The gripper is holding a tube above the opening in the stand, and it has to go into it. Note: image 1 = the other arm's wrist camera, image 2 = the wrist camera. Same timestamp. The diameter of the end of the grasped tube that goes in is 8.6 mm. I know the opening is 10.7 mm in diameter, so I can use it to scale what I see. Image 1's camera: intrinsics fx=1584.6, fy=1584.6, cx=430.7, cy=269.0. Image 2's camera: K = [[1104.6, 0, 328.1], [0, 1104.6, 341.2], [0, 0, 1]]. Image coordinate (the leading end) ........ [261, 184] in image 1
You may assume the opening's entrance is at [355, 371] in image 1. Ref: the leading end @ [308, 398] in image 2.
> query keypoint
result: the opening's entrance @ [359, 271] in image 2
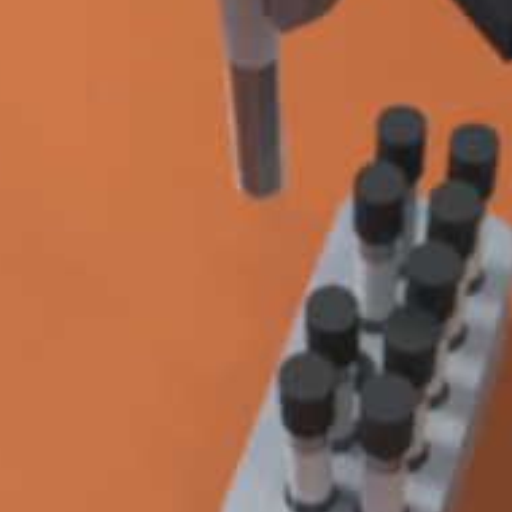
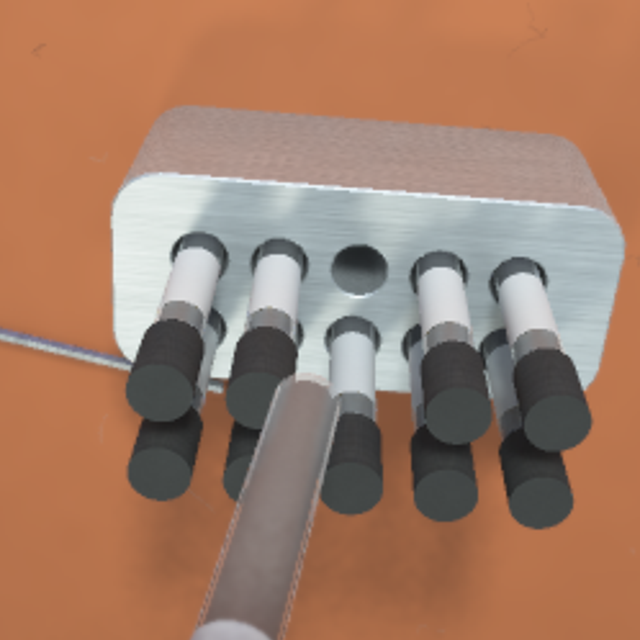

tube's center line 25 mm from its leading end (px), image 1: [255, 108]
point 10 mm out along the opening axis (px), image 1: [355, 347]
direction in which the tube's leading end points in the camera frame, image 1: [-0.06, 0.44, 0.89]
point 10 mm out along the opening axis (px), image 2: [359, 294]
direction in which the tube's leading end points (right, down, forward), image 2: [0.15, -0.52, 0.84]
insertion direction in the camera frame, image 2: [0.03, -0.49, 0.87]
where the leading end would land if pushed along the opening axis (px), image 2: [324, 192]
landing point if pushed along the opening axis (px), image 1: [275, 382]

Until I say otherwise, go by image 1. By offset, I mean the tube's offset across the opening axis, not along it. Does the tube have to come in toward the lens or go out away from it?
out

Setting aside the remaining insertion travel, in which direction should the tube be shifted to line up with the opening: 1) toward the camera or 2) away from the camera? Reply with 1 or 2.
2

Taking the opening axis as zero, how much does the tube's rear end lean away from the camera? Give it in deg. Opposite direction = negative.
-7.4

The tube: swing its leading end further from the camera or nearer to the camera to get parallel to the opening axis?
nearer
